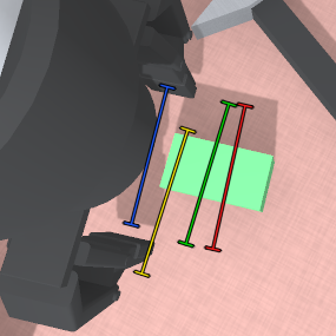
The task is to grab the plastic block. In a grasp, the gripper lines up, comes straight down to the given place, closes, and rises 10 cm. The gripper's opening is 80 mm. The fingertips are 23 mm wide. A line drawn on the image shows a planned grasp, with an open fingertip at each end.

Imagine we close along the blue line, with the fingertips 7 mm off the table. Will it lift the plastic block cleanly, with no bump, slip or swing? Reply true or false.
false
